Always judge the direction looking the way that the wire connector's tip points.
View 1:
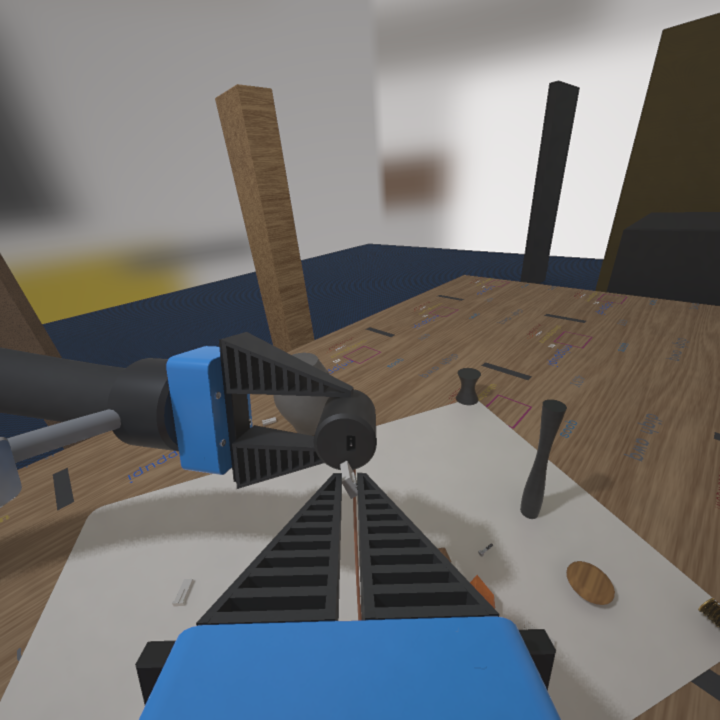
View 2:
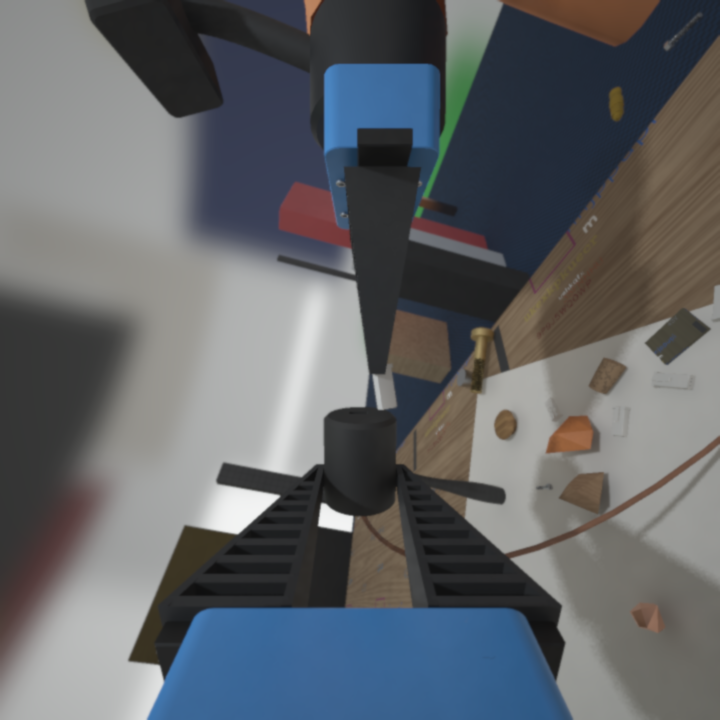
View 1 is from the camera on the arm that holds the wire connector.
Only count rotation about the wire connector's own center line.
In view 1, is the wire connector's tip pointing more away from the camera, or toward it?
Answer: away
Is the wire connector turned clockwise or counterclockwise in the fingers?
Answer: counterclockwise
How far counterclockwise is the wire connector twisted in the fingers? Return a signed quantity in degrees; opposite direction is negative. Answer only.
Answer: 28
